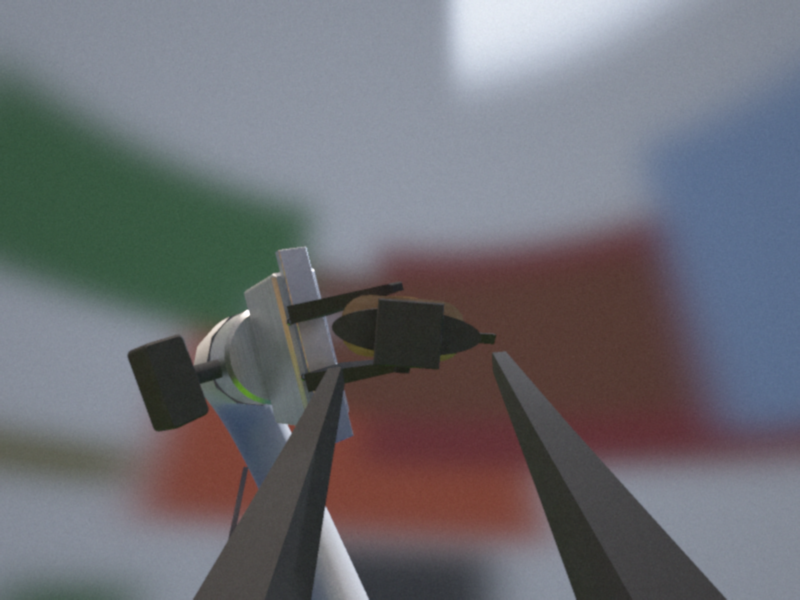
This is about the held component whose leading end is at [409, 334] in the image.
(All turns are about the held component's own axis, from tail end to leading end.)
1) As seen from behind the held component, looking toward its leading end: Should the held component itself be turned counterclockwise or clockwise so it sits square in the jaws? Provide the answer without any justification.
Clockwise
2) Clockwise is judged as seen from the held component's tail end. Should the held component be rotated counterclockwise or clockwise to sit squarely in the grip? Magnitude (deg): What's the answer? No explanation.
Clockwise, 19°
